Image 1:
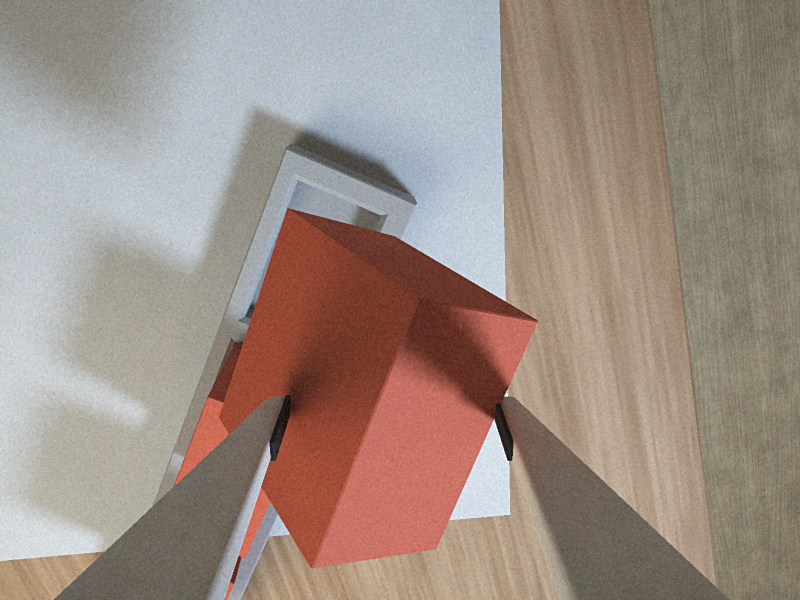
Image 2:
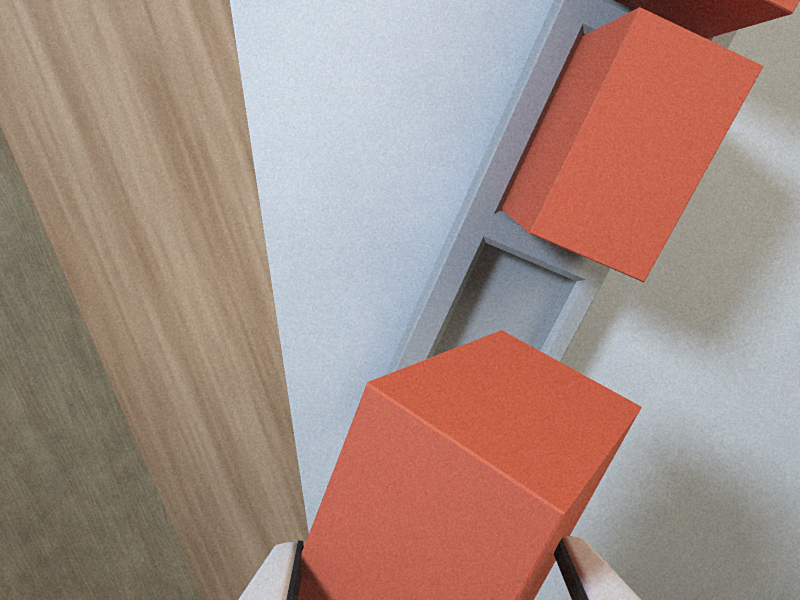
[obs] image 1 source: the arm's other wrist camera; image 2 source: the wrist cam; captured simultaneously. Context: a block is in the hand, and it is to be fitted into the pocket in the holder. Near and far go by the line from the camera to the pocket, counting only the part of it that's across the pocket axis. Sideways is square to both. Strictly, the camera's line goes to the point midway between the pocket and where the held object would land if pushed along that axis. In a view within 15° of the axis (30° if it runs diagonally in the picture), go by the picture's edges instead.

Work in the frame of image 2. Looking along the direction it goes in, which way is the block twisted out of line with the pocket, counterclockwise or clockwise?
It's twisted 2° counterclockwise out of line.
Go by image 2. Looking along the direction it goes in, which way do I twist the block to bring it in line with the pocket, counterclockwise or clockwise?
Twist it 2° clockwise.
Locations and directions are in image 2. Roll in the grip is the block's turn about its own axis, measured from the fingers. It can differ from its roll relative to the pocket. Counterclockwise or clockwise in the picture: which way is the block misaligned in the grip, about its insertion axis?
clockwise
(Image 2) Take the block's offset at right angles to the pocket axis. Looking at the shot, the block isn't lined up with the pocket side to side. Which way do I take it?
Right
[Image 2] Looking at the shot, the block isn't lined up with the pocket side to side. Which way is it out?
Left
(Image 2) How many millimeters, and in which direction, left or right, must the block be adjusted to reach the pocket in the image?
7.7 mm, right
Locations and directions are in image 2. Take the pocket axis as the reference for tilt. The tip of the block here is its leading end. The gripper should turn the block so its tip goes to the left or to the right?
So the tip goes to the left.
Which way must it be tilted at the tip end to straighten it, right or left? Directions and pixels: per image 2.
left
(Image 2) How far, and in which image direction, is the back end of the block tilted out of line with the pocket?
25° to the left
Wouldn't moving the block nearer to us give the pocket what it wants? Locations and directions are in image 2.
Yes
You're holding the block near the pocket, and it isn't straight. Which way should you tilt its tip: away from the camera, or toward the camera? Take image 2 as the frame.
toward
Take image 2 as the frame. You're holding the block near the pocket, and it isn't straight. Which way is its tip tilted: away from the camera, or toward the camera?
away
